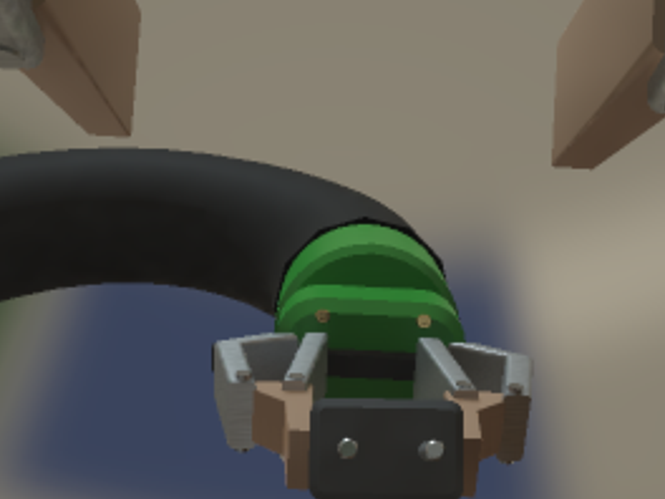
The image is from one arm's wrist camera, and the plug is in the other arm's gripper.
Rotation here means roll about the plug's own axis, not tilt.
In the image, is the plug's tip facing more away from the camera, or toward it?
toward
